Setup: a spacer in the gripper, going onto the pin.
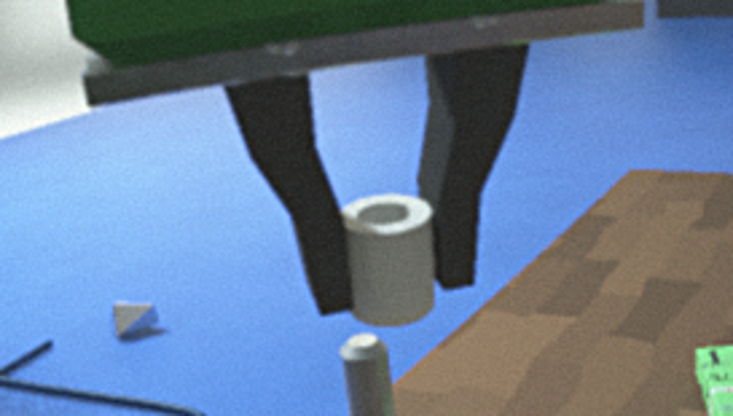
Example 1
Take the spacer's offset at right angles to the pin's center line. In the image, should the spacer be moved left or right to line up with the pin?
Left
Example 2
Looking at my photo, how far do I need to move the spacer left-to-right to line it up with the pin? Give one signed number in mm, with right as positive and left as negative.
-6.8 mm
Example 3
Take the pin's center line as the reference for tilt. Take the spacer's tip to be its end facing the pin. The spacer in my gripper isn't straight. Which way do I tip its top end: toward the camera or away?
Away from the camera.
